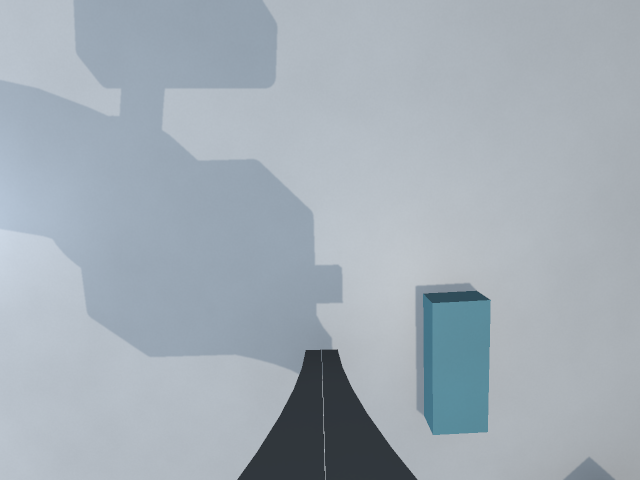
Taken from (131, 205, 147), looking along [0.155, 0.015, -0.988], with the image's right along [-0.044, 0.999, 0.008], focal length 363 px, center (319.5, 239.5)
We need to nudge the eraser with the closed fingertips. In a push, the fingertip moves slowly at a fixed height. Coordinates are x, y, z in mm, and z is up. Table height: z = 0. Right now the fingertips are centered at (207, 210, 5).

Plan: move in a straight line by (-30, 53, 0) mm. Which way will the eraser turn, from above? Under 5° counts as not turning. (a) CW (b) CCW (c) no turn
a
